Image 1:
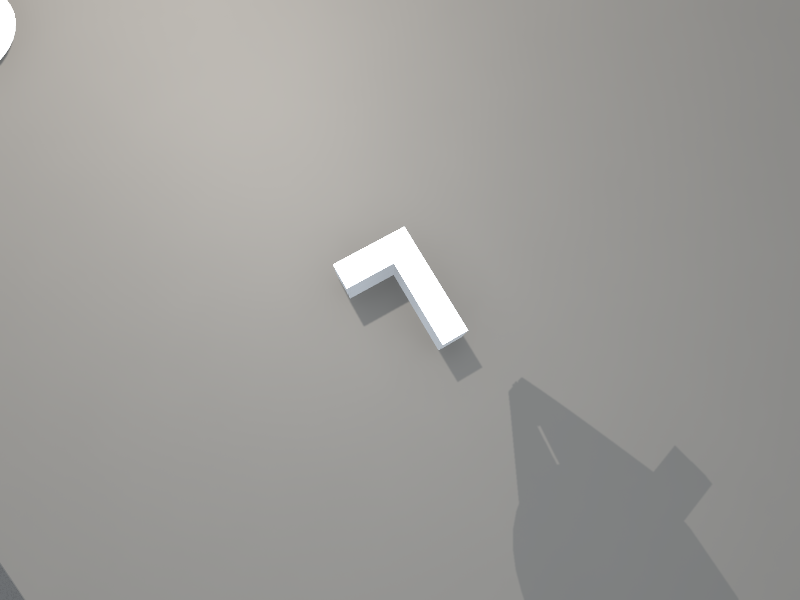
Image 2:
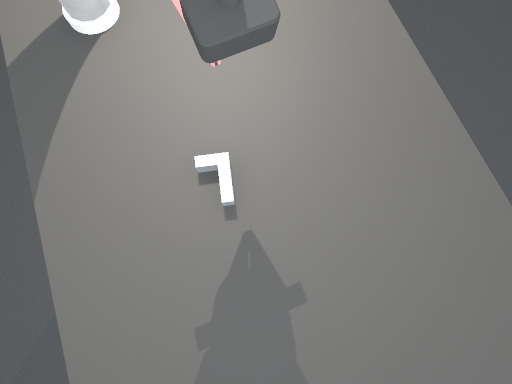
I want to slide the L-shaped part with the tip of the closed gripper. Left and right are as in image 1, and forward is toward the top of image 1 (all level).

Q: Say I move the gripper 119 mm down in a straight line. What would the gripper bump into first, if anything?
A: Nothing
